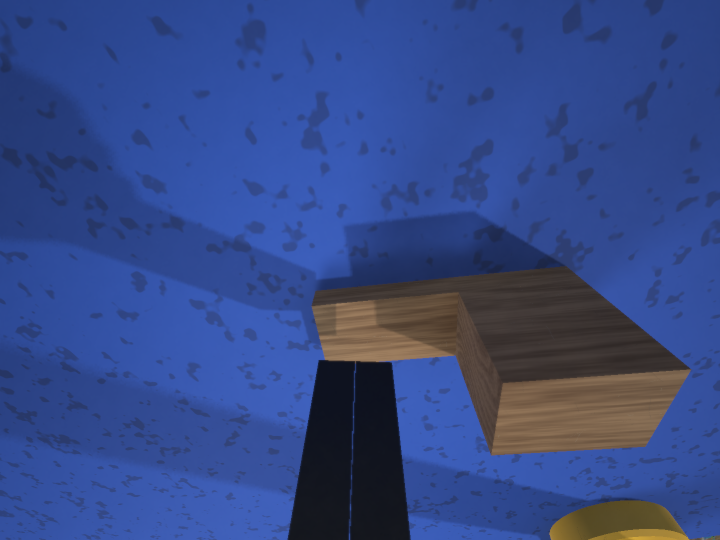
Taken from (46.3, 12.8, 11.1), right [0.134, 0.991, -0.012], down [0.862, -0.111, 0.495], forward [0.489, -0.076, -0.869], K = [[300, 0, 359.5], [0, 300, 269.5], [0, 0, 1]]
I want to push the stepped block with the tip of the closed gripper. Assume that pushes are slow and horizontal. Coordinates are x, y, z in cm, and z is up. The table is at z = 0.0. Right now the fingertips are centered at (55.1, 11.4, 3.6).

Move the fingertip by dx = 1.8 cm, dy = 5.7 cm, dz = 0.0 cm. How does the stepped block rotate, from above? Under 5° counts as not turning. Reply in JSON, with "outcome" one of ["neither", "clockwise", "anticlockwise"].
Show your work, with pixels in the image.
The push goes from (354, 379) to (511, 398).
In the image, it goes mostly right.
The center of mass is at (498, 343). Projected to the push's height, it's at (512, 367).
The push's line passes below the center of mass.
Pushing right, below the center of mass, turns it counterclockwise.
Answer: {"outcome": "anticlockwise"}

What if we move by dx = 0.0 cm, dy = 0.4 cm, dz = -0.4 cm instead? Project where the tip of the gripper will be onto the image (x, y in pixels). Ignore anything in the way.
(364, 370)

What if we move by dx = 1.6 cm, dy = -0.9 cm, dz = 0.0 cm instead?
(338, 408)

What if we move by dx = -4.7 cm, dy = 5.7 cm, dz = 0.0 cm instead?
(534, 246)

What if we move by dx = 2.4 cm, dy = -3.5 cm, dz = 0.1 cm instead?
(279, 427)

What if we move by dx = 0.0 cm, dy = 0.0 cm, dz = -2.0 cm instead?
(356, 341)

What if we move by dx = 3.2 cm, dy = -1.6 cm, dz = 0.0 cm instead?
(327, 434)

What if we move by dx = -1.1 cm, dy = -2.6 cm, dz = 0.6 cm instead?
(274, 377)
